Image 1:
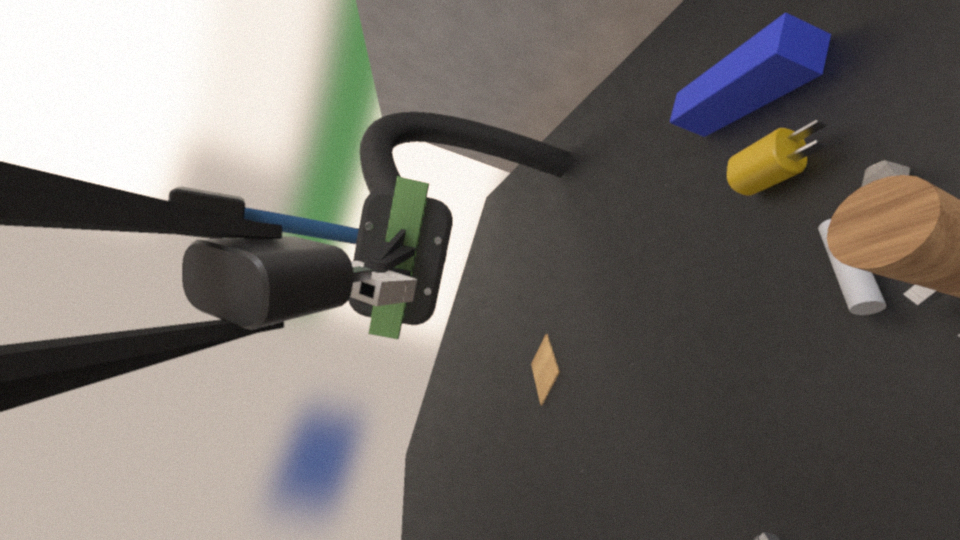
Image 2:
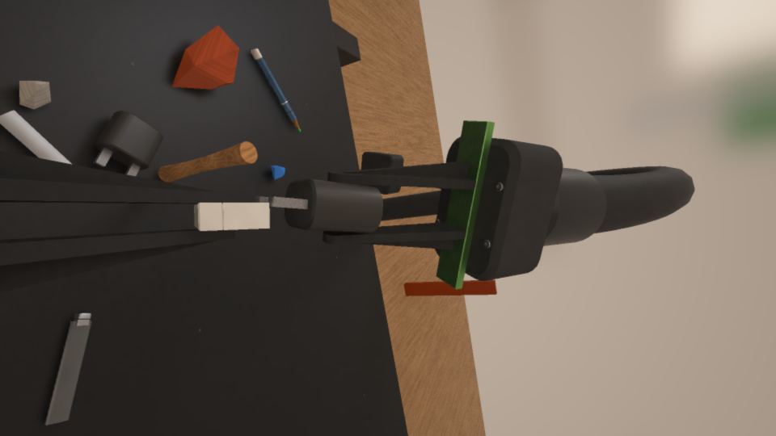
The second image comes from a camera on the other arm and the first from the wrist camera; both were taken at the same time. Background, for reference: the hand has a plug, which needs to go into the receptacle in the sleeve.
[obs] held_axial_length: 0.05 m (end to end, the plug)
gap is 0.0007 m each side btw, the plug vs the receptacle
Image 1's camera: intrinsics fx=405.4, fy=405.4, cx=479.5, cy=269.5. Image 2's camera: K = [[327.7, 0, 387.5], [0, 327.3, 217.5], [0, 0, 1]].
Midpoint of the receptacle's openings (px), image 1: (346, 282)
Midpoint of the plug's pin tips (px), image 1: (344, 267)
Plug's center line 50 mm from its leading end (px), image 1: (220, 283)
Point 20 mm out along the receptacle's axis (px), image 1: (305, 285)
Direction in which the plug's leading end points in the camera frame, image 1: [0.41, -0.10, 0.90]
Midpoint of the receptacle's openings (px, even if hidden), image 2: (260, 215)
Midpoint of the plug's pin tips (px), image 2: (262, 201)
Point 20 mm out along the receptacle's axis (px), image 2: (305, 214)
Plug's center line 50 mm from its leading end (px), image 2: (363, 209)
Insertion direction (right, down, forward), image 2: [-0.84, 0.02, -0.54]
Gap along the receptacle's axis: 0.9 mm
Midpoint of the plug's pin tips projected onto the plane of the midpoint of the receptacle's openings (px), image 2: (260, 201)
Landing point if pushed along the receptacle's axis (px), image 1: (346, 267)
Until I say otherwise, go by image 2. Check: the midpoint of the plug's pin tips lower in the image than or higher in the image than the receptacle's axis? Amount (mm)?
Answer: Higher, 6.1 mm
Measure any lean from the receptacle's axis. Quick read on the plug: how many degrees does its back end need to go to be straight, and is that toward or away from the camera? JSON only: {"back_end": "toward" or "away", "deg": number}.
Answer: {"back_end": "toward", "deg": 2.6}
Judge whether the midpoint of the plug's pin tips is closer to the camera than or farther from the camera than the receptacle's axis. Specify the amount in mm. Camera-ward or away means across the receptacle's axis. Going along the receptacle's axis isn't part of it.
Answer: Closer, 1.6 mm
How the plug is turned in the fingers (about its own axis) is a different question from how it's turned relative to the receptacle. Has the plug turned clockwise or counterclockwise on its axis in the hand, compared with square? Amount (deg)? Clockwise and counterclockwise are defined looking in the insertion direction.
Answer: Clockwise, 12.5°
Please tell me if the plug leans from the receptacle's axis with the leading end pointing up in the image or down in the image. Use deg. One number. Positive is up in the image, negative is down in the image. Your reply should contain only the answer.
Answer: 4.6
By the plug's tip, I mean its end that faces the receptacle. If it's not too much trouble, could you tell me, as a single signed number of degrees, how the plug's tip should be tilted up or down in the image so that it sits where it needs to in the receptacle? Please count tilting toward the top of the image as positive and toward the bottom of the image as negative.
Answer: -4.6°
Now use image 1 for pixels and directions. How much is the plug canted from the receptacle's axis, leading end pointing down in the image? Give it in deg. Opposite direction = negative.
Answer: -5.1
